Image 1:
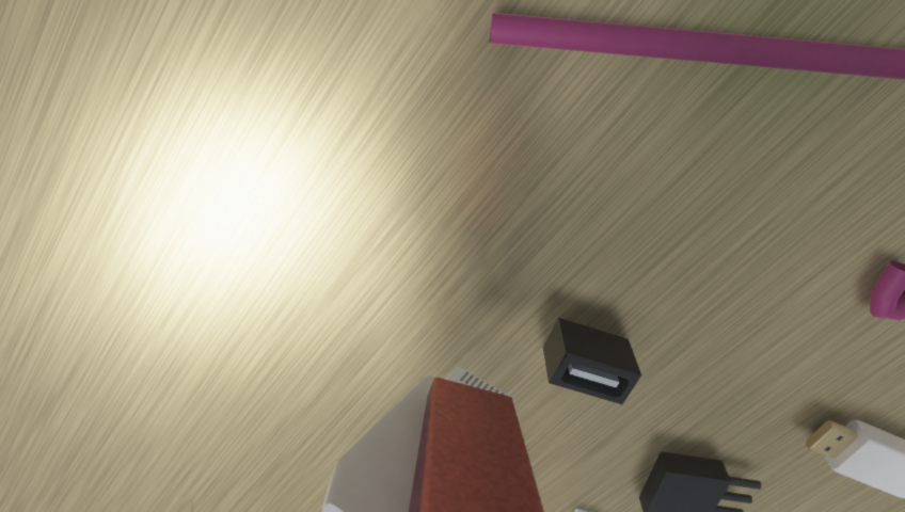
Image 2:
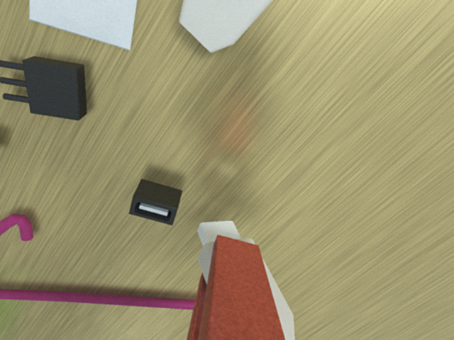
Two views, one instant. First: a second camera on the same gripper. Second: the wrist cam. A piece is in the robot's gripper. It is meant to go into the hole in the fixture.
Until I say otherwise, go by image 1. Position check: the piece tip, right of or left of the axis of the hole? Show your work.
Tip at (482,390), hole at (595,380)
Gap along the axis ≈ 5.3 mm
Pushed straight in, it lands at (481,372)
Its miss has a component of 111.1 px left
Scale that way ≈ 5.24 px/mm
Offset = 111.1 / 5.24 = 21.2 mm
So: Left
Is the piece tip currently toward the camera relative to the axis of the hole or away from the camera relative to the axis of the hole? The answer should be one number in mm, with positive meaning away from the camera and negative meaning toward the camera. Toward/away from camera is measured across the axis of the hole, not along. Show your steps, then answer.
Image 1: tip at (482,390), hole at (595,380)
Image 2: tip at (215,225), hole at (152,211)
Let g be the gap along the axis, d the offset away from image 1's camera, and s the offset to the right in image 1
s ≈ -21.2 mm
In image 1 it looks -2.5 mm out along the axis: 0.67 g + 0.73 d + 0.1 s = -2.5
In image 2 it looks -1.9 mm out along the axis: 0.63 g - 0.65 d + 0.41 s = -1.9
Solving: g = 5.3 mm, d = -5.3 mm
So: -5.3
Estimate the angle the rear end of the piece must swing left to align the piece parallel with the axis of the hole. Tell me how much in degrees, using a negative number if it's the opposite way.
-20
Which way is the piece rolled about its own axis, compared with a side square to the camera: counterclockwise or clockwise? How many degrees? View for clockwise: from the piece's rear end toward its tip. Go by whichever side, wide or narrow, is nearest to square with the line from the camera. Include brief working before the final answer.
Across its tip, its midline runs from (453,374) to (511,408)
Square to the camera, that would run from (456,369) to (508,413)
So it's rolled about 12° counterclockwise
So: 12° counterclockwise
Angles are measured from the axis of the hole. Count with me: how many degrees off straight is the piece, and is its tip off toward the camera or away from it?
17 degrees, away from the camera.
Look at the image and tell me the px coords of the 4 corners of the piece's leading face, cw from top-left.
(457,364), (516,398), (506,417), (449,383)
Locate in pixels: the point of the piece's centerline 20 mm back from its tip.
(435,449)
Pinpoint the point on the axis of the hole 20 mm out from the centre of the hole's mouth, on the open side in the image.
(617,463)
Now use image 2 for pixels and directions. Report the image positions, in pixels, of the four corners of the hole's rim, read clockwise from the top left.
(136,201), (172,211), (169,222), (133,212)
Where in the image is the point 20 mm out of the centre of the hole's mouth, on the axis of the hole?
(137,253)
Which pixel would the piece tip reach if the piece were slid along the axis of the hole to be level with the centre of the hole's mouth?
(215,216)
